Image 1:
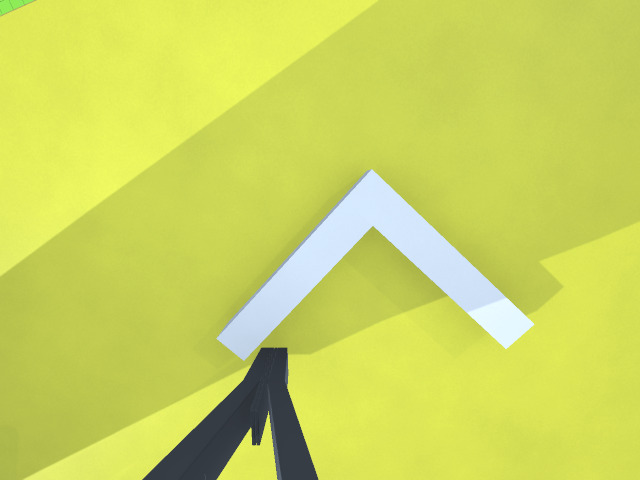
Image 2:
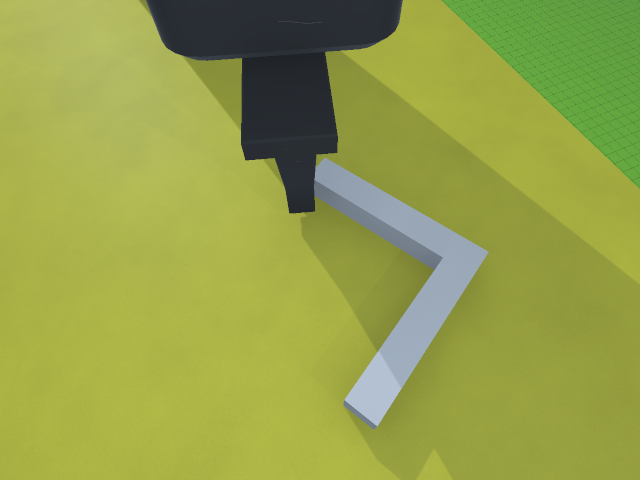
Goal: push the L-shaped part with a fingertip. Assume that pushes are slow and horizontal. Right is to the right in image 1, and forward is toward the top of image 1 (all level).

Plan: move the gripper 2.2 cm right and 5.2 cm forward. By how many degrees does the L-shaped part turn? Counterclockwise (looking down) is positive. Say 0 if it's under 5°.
-23
